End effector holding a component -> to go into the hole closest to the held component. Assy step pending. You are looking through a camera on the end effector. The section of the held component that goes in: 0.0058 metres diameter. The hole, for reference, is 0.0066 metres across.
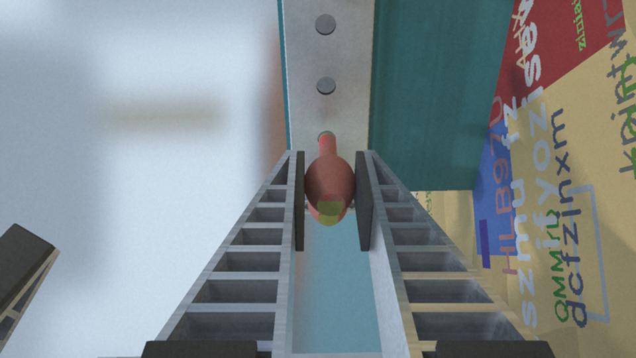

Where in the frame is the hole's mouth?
[326, 138]
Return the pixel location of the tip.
[327, 139]
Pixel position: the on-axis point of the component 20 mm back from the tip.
[329, 171]
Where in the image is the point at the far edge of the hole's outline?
[327, 146]
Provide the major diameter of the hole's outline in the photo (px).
18 px
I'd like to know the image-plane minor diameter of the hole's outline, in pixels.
16 px
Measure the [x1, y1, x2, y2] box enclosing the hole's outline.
[317, 130, 335, 146]
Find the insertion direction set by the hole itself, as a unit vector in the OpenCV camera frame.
[0.00, -0.55, 0.83]
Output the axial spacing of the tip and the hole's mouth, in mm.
8.9 mm
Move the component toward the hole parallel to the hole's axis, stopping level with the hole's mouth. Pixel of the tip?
[326, 127]
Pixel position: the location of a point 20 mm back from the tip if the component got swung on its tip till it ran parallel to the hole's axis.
[329, 171]
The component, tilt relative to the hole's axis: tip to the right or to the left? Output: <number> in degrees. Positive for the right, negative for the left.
0
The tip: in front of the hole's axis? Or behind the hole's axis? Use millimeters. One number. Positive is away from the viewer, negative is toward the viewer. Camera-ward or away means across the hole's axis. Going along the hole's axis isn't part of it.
-4.4
